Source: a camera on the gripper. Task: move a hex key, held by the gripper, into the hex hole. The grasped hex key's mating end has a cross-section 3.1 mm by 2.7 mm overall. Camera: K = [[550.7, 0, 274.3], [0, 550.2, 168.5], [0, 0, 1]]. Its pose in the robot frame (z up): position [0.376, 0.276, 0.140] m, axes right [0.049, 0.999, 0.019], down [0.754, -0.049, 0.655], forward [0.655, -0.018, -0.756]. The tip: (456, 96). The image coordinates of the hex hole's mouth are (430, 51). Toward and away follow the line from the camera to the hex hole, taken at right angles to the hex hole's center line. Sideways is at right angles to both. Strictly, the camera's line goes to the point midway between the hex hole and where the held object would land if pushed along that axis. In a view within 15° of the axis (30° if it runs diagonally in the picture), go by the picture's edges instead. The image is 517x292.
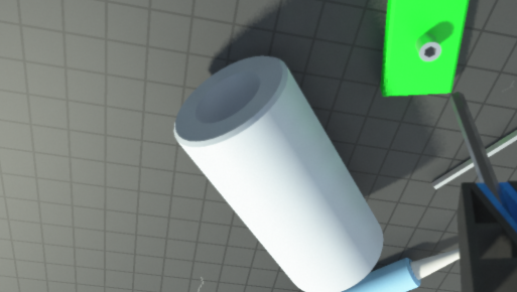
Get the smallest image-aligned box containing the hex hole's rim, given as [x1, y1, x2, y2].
[424, 46, 436, 57]
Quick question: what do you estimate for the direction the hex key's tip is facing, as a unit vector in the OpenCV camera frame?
[-0.02, -0.74, 0.68]
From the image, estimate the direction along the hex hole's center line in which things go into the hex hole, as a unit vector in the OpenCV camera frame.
[-0.02, -0.65, 0.76]
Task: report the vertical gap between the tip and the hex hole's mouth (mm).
25.0 mm
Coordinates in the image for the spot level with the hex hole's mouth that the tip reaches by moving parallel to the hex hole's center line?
(430, 42)
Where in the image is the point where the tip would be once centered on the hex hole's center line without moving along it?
(455, 106)
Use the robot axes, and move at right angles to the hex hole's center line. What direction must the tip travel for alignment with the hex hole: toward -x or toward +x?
+x
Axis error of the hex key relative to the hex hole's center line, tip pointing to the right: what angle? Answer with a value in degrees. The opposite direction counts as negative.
3
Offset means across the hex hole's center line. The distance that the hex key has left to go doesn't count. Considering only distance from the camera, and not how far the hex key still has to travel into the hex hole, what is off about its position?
It is too close to the camera
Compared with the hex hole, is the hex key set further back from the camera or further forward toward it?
Further forward
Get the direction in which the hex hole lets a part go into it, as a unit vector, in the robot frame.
[0.00, 0.00, -1.00]
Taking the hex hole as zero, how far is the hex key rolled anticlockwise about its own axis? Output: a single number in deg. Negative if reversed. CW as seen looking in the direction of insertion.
-2
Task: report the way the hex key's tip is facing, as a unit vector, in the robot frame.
[-0.12, 0.00, -0.99]
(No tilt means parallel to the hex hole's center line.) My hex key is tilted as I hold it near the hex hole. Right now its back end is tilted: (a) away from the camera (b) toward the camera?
a
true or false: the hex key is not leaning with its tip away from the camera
true
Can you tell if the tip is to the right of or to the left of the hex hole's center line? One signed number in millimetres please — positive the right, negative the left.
1.0
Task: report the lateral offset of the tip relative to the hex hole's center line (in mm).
2.7 mm
